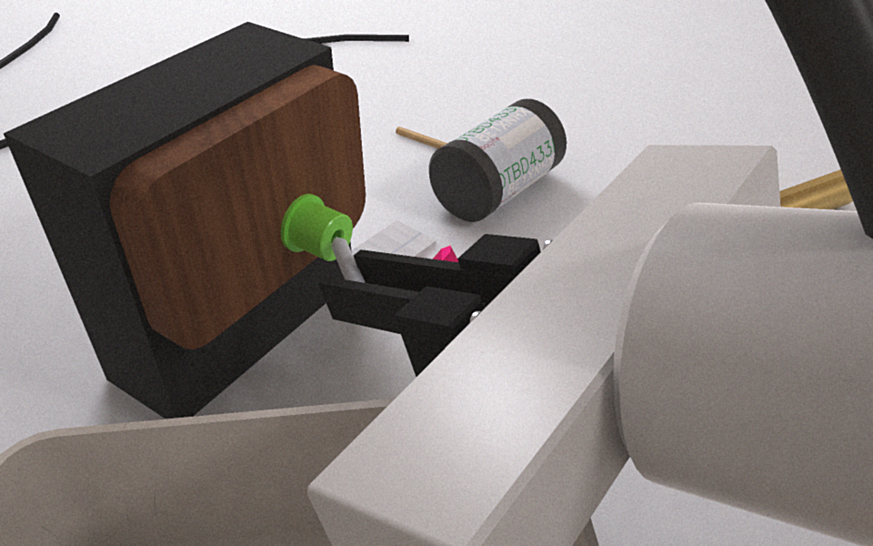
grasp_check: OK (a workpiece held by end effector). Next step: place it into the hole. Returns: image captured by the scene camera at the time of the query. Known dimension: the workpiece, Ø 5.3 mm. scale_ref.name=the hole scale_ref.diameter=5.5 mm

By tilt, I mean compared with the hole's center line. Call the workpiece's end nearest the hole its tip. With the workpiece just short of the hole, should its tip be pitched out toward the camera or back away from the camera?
Out toward the camera
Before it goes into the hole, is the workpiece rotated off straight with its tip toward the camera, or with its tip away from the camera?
It's rotated with its tip away from the camera.
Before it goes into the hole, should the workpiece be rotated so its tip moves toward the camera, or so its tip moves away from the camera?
It should be rotated so its tip moves toward the camera.
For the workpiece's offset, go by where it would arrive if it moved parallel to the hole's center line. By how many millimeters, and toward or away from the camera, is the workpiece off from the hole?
3 mm toward the camera.
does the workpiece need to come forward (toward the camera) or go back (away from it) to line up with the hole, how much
back, 3 mm
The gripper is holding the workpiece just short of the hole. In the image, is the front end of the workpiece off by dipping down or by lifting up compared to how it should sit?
up
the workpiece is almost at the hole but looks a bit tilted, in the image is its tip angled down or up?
its tip is angled up.
